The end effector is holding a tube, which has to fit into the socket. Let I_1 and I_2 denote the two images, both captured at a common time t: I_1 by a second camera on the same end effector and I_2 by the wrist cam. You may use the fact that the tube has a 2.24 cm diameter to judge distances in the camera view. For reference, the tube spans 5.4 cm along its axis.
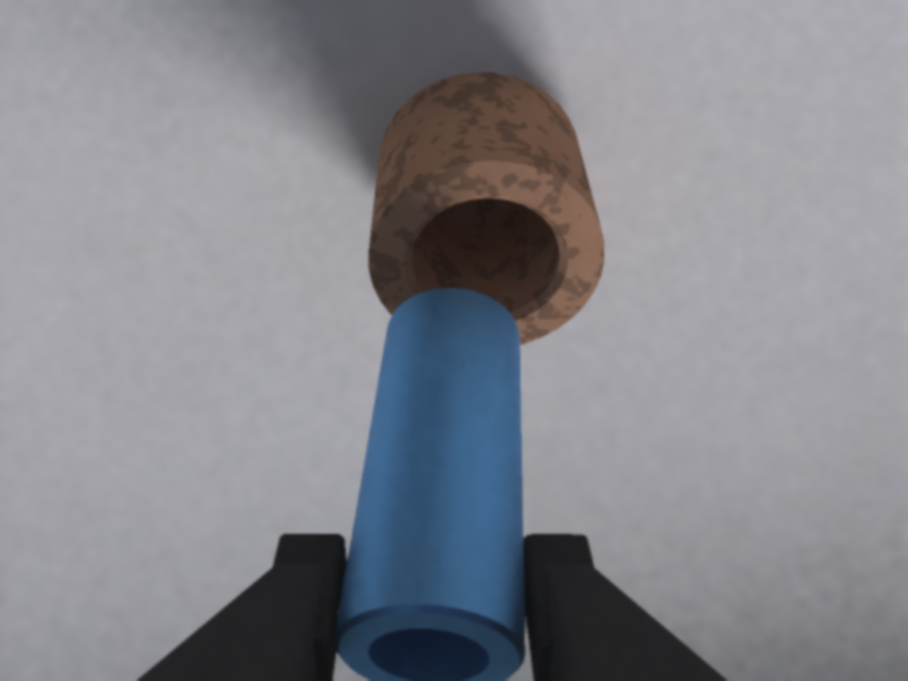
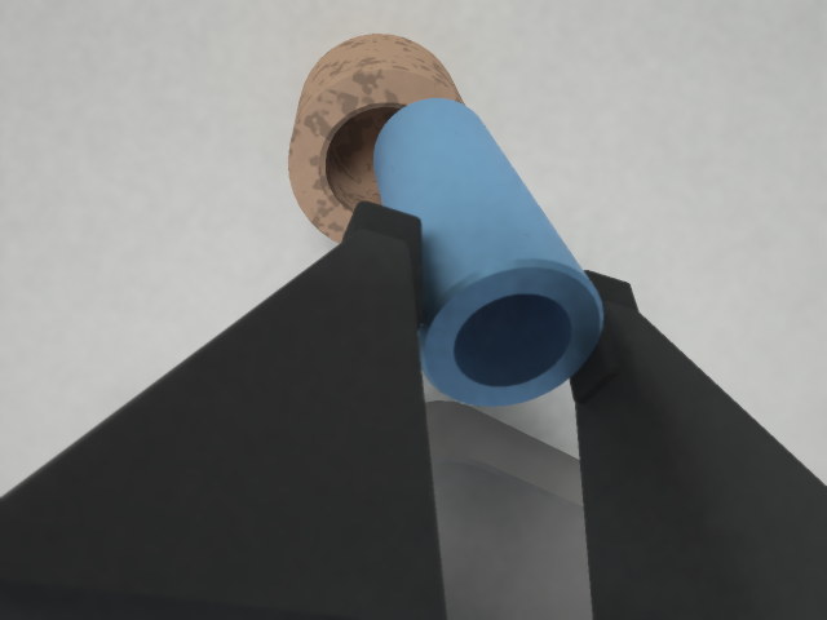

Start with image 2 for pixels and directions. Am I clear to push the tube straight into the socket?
Not yet. Tilt the tube's rear end 3° left and 2° to the near side, pivoting on its tip. Shift the tube 9.3 mm left and 4.3 mm to the far side. Then guide it straight in.
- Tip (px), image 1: (452, 339)
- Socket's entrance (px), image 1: (486, 265)
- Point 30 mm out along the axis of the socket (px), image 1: (495, 397)
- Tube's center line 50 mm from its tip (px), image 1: (431, 623)
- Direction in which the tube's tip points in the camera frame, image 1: [0.06, -0.69, 0.72]
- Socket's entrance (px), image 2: (386, 170)
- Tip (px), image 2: (432, 158)
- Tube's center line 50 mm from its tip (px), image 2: (503, 321)
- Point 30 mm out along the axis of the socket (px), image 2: (396, 242)
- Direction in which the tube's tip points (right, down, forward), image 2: [-0.15, -0.60, 0.79]
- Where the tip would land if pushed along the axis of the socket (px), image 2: (427, 140)
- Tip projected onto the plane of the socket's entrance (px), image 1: (452, 304)
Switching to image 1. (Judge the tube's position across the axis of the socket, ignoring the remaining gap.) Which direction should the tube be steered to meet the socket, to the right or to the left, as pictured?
It should be steered to the right.
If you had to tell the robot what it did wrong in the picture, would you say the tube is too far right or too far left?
I'd say it's too far left.
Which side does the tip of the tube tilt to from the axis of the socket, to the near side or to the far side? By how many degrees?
0°
